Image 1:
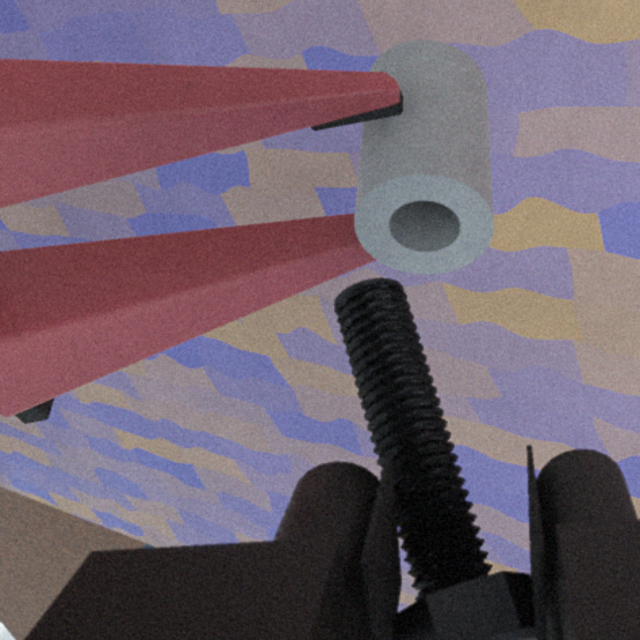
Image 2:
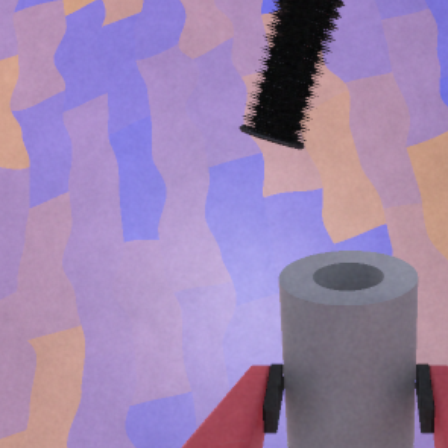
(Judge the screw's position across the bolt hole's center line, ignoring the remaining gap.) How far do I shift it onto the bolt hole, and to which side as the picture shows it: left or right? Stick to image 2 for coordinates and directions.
10.9 mm to the right
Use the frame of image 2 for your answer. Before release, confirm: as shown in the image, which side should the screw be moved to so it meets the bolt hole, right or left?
Right
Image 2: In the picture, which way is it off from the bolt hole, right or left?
left
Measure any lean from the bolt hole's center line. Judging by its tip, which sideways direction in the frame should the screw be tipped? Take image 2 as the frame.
Right
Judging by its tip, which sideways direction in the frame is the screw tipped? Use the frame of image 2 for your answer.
Left
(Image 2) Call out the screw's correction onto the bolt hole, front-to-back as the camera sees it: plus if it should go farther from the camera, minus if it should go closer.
+4.1 mm
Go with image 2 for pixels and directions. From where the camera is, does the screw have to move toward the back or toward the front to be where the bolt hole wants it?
back
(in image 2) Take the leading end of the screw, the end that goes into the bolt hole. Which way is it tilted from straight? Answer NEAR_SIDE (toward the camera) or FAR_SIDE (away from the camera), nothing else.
NEAR_SIDE
